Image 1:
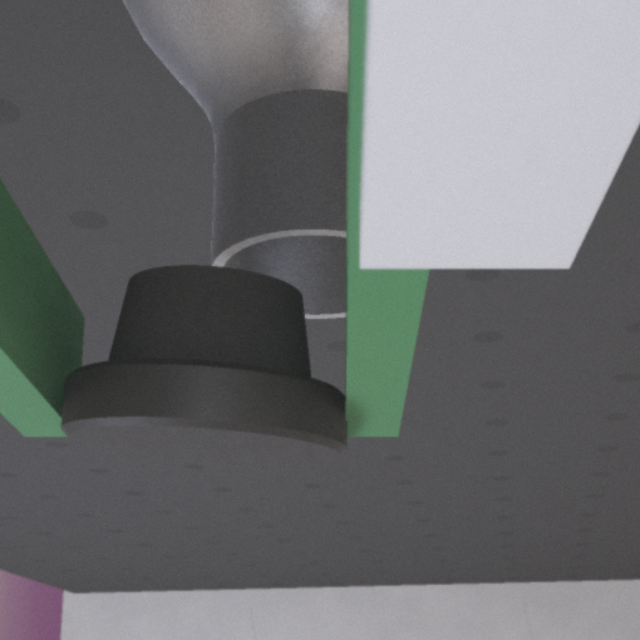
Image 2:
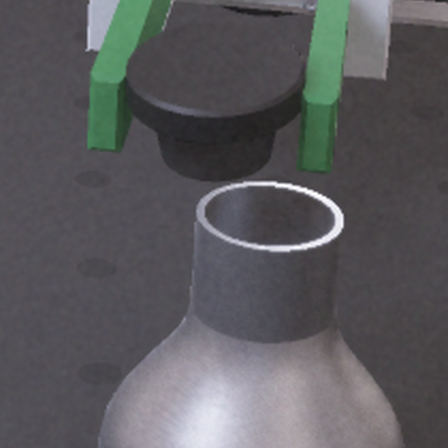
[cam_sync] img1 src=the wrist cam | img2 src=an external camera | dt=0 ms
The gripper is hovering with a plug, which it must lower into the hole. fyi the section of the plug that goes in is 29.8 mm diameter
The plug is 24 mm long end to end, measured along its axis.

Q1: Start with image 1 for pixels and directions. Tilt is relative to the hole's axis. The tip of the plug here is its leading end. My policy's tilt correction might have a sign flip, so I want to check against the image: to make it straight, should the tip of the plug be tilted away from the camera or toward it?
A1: The tip should be tilted away from the camera.
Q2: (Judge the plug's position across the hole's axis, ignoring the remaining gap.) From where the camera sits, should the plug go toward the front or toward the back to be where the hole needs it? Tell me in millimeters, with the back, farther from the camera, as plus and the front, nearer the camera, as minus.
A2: +12.3 mm
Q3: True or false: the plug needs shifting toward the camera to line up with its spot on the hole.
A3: False
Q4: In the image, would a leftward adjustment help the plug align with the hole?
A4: No
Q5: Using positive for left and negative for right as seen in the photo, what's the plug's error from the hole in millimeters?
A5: +15.4 mm
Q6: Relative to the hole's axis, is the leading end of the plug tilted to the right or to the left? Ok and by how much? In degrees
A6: 2.5° right
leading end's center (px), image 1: (216, 291)
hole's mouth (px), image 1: (315, 278)
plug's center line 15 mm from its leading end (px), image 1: (209, 390)
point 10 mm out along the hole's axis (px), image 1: (314, 335)
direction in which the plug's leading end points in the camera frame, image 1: [0.05, -0.99, 0.10]
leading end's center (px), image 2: (216, 151)
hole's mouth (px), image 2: (270, 215)
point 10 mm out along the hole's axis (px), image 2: (273, 176)
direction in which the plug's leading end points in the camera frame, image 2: [0.01, 0.89, 0.45]
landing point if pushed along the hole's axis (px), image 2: (214, 183)
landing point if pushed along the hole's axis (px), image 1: (218, 240)
